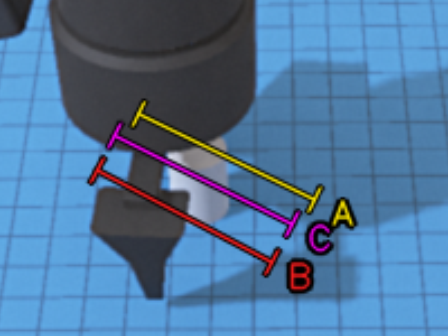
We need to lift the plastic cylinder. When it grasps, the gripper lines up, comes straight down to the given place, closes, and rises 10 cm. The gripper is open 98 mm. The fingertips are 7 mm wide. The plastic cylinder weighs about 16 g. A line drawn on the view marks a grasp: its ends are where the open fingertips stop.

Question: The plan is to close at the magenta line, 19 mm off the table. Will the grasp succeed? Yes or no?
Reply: Yes
